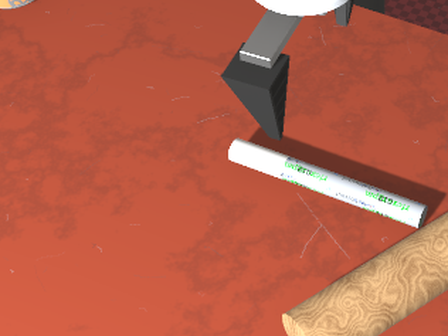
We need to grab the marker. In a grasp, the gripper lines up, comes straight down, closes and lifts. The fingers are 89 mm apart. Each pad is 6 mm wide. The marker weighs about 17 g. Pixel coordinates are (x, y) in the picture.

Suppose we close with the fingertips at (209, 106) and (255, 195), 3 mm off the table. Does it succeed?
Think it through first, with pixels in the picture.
Way in: clear.
The fingers overlap it by 13 mm from their tips.
They only catch its edge, so the first finger pushes it aside.
Answer: No.
